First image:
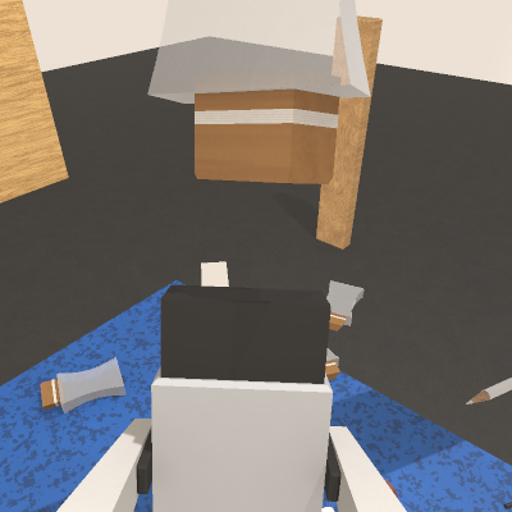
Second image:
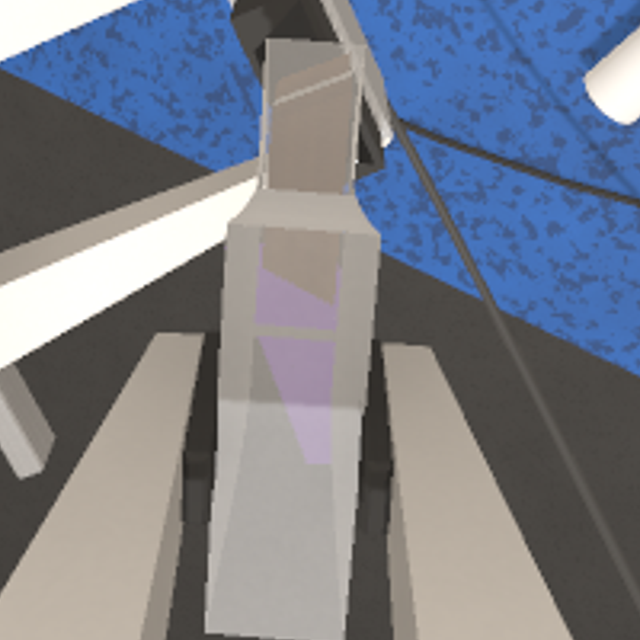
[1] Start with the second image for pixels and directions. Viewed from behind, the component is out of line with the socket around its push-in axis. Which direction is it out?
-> Clockwise

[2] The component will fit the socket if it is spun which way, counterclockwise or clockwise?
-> counterclockwise

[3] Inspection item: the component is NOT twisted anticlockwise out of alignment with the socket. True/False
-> True
